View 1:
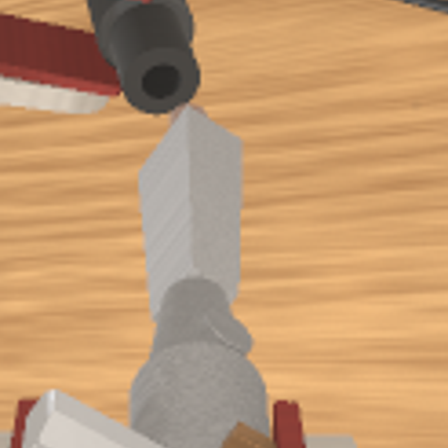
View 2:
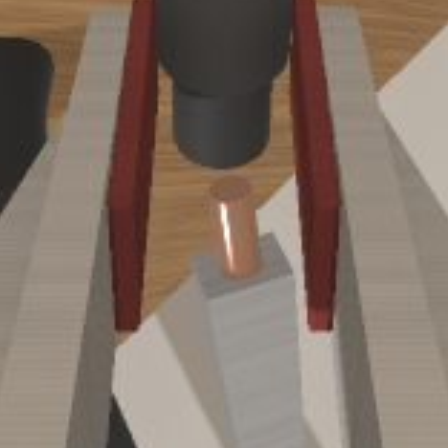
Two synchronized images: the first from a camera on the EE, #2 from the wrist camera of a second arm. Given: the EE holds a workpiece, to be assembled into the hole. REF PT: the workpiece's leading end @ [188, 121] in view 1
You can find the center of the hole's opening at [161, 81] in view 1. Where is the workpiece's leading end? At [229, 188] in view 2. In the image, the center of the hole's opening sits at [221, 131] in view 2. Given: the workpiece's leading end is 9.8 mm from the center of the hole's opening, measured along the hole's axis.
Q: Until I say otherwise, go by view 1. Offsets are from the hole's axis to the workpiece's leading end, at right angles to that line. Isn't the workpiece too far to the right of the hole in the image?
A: Yes

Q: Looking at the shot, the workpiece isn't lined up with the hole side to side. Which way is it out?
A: Right

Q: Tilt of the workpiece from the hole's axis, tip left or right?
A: Right

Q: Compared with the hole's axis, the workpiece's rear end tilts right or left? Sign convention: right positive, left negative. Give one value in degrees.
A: -7

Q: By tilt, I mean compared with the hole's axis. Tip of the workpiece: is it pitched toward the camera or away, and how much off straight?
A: Away, 15°

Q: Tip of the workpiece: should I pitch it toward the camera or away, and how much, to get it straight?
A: Toward, 15°

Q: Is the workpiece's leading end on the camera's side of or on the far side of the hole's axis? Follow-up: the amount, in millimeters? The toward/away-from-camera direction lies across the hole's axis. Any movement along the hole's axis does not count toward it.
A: 0.2 mm to the camera's side
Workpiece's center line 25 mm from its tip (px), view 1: [192, 220]
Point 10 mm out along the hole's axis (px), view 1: [176, 128]
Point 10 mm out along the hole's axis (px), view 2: [219, 198]
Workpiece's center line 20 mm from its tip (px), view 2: [252, 340]
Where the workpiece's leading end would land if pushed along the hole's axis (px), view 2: [231, 122]
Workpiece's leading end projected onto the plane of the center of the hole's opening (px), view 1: [173, 76]

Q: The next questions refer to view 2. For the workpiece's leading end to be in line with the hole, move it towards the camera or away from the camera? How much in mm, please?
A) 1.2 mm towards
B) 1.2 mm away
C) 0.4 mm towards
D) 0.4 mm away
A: A
